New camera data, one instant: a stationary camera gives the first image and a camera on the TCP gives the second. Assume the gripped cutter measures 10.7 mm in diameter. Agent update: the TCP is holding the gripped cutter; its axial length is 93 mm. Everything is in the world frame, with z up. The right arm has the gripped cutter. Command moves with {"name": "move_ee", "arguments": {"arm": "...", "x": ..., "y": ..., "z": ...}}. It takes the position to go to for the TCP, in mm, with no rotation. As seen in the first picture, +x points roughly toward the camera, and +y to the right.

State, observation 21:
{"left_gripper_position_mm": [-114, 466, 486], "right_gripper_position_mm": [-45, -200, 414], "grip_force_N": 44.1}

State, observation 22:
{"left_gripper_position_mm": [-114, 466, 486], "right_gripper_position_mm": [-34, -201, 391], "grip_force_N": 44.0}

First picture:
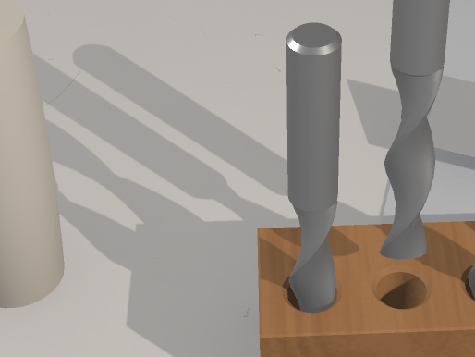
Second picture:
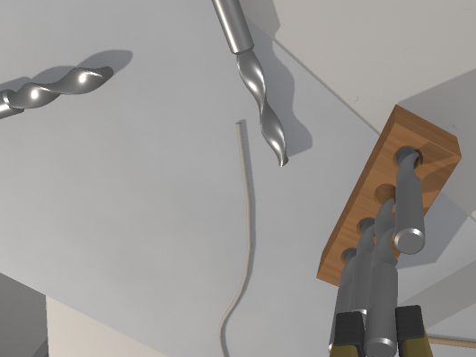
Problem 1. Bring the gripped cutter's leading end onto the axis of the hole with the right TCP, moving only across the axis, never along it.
{"name": "move_ee", "arguments": {"arm": "right", "x": -34, "y": -201, "z": 391}}
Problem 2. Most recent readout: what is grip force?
44.0 N
